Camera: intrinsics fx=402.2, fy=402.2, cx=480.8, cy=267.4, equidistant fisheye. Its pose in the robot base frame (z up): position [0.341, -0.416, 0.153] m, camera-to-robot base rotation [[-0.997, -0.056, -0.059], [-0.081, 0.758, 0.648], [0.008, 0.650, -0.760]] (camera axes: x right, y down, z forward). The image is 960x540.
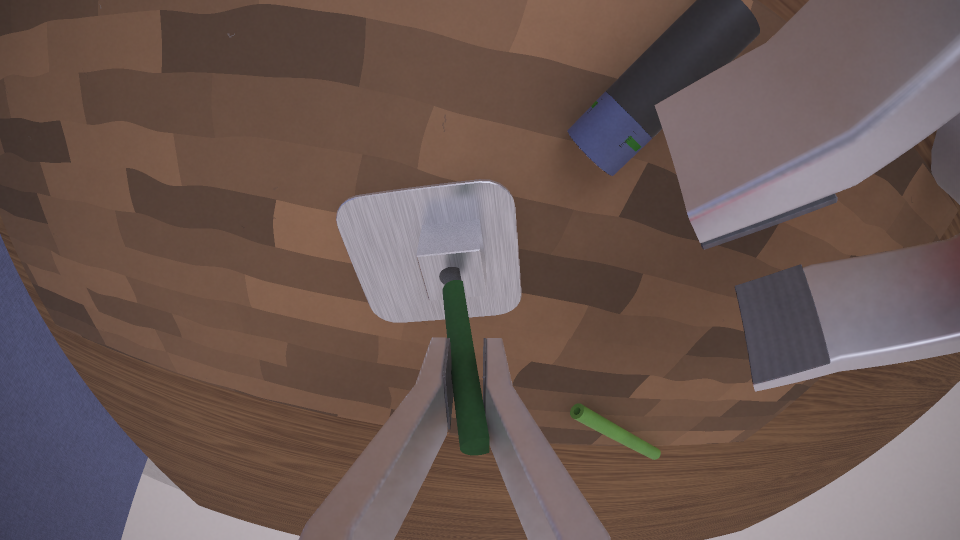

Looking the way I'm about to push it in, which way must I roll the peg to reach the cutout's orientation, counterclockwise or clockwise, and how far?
Counterclockwise, 6°.
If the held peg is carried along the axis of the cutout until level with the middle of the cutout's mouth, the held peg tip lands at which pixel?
(456, 277)
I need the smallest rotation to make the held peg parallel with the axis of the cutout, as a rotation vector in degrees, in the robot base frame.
[-4, 7, 0]
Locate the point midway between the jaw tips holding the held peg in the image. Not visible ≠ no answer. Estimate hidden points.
(467, 366)
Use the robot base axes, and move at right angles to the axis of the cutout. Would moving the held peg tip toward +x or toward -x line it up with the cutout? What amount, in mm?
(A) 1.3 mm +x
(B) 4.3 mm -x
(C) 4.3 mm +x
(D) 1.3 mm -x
A
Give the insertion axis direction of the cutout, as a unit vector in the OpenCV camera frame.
[-0.01, -0.65, 0.76]
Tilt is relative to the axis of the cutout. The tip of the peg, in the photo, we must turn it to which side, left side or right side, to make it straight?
right
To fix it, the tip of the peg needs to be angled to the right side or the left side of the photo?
It needs to be angled to the right side.
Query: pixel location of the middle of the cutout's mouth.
(452, 277)
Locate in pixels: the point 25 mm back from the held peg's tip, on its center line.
(463, 343)
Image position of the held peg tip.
(455, 290)
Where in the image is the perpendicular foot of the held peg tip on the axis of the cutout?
(451, 290)
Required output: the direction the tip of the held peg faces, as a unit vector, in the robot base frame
[0.12, 0.07, -0.99]
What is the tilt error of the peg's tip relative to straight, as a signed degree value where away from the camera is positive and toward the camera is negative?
+4°
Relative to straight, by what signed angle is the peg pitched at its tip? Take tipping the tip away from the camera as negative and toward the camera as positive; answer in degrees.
-4°
